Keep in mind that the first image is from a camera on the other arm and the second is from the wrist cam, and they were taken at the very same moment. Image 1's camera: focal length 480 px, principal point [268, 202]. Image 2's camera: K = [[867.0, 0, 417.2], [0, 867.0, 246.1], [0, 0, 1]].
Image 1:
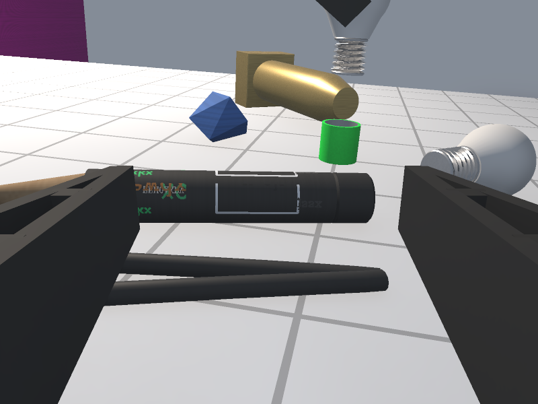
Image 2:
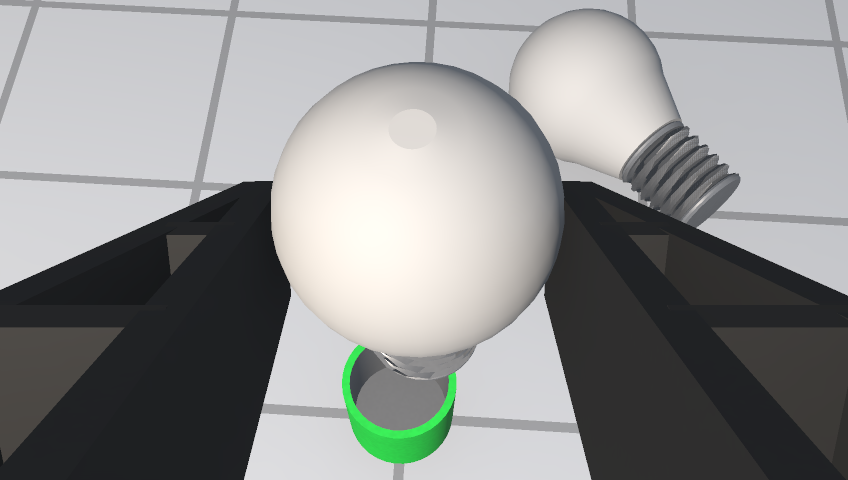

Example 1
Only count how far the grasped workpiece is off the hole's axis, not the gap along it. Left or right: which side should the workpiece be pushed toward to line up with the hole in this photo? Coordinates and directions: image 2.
left
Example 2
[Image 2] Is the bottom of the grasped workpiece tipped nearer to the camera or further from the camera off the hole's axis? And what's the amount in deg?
nearer, 0.2°
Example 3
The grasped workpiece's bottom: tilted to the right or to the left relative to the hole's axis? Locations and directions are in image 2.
right
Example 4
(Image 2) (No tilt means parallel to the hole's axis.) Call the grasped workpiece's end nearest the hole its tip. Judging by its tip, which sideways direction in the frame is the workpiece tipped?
Right
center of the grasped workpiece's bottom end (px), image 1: [347, 74]
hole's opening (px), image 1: [341, 123]
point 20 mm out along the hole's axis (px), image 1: [345, 84]
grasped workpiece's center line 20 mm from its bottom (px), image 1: [352, 31]
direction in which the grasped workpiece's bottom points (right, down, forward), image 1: [-0.06, 0.94, 0.34]
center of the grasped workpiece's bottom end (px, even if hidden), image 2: [424, 329]
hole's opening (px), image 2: [399, 381]
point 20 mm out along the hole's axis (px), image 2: [396, 342]
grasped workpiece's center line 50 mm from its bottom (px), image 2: [413, 145]
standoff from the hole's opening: 25 mm
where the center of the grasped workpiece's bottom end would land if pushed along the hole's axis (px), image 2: [423, 381]
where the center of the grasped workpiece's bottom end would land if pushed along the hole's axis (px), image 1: [341, 124]
